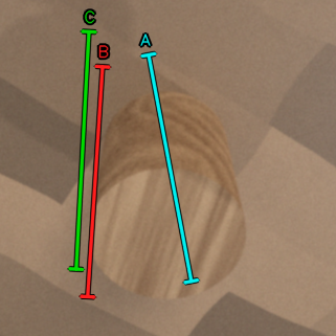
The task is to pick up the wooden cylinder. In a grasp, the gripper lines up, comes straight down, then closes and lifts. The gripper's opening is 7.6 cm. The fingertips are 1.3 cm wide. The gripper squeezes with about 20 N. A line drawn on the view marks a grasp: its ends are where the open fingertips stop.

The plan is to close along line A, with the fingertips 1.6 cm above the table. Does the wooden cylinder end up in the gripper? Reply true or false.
true
